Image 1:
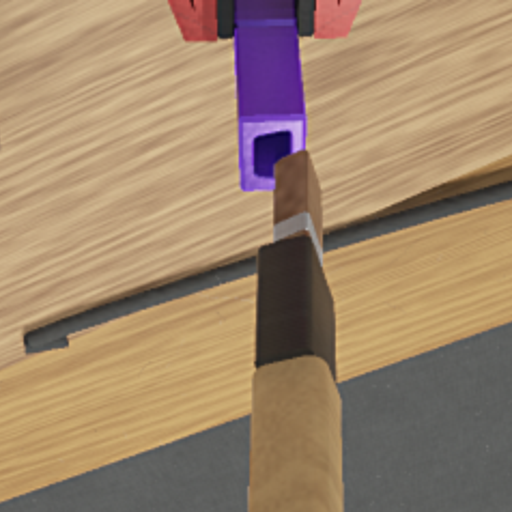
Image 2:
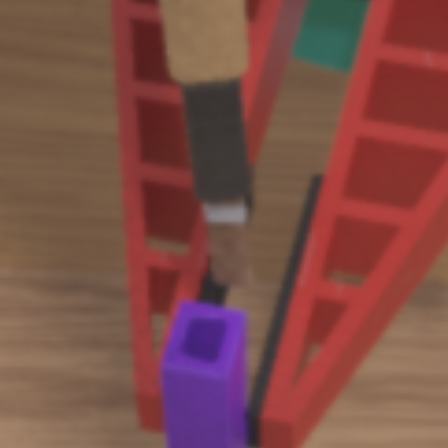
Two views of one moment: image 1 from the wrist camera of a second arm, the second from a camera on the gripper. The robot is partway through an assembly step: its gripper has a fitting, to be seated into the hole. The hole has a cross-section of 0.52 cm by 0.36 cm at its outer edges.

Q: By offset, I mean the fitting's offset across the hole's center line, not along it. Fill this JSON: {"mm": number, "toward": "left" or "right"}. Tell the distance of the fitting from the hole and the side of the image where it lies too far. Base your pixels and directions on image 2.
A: {"mm": 2.7, "toward": "right"}
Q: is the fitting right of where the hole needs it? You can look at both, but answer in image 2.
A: yes
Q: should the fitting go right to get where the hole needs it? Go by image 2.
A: no
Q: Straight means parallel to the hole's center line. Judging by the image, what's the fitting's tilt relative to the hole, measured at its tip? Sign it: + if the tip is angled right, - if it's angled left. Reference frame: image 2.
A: 4°
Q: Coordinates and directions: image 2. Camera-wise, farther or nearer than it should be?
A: Farther
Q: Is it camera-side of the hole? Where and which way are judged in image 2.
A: No.
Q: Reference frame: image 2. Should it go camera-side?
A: Yes.
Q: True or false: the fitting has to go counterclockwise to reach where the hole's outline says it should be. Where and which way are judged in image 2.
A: False.
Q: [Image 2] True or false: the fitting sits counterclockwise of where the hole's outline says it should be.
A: True.
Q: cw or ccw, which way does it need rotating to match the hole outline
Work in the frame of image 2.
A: cw
